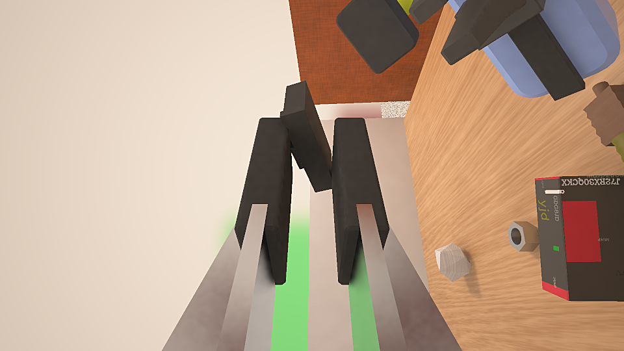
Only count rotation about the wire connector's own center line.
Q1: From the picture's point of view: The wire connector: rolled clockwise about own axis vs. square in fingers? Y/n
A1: no
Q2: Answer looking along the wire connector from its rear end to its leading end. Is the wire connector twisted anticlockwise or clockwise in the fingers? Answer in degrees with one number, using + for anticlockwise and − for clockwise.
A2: 18
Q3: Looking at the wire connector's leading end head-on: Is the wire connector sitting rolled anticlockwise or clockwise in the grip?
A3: clockwise
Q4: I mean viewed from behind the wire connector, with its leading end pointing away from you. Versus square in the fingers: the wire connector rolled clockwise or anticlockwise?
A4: anticlockwise
